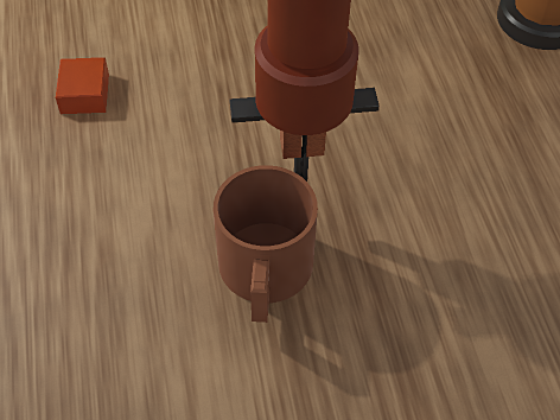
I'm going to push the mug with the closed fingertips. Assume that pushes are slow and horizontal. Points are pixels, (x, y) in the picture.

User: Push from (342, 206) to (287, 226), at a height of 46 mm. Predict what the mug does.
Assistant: It slides along with almost no turn.
